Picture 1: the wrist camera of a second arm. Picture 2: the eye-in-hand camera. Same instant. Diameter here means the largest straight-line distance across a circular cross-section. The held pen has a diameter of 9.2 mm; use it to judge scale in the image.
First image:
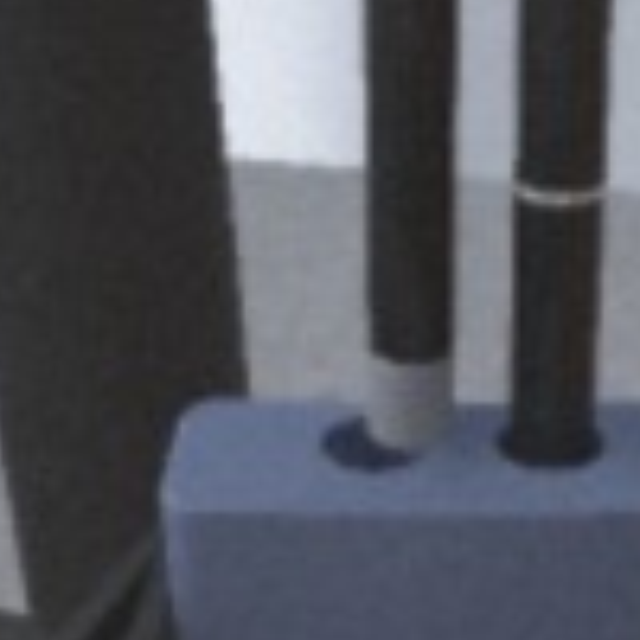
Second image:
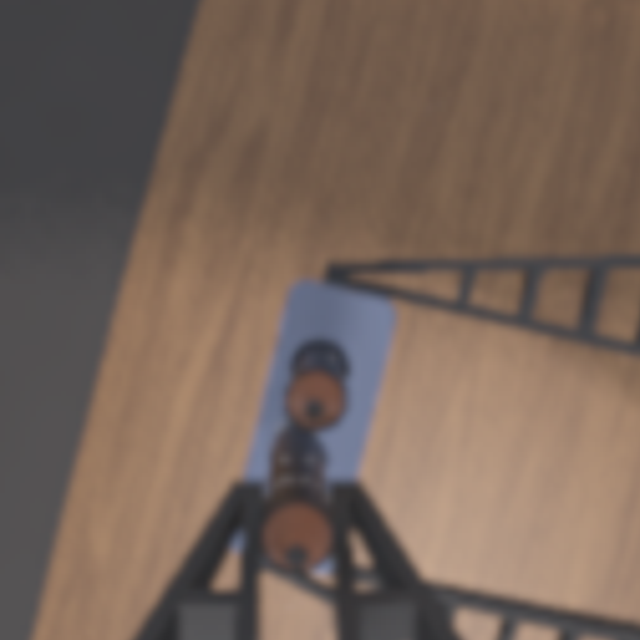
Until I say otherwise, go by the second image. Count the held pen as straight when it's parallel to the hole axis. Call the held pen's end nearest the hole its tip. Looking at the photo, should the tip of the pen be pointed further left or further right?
It should be pointed further right.
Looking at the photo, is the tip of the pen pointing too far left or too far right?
It's pointing too far left.
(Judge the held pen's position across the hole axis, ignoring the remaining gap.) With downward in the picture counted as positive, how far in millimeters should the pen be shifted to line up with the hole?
+4.0 mm
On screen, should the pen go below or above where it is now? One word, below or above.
below
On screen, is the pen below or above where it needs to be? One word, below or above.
above
